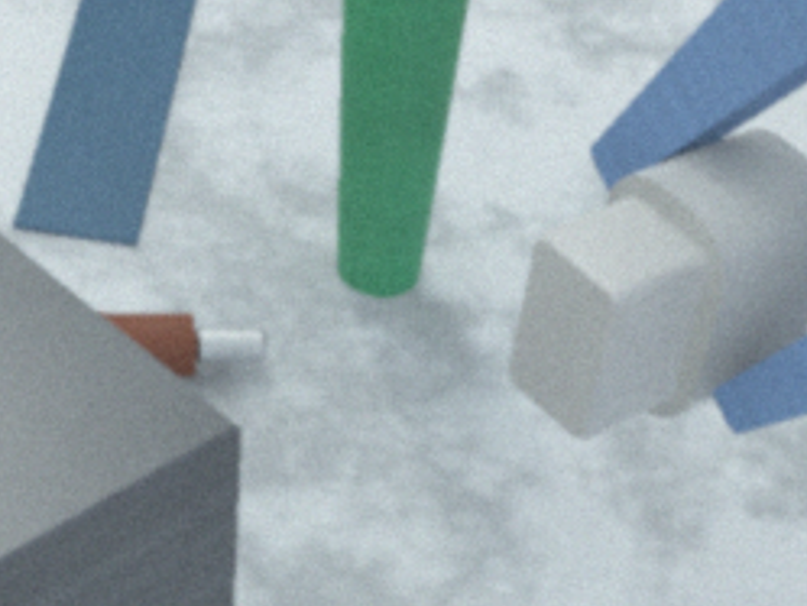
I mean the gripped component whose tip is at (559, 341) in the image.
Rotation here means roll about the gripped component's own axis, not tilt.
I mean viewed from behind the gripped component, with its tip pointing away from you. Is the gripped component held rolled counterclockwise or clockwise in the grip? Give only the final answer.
clockwise
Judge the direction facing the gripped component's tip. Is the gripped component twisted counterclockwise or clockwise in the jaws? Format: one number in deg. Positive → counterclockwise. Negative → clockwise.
31.1
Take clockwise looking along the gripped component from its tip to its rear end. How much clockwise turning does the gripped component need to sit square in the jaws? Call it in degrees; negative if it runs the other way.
31.1
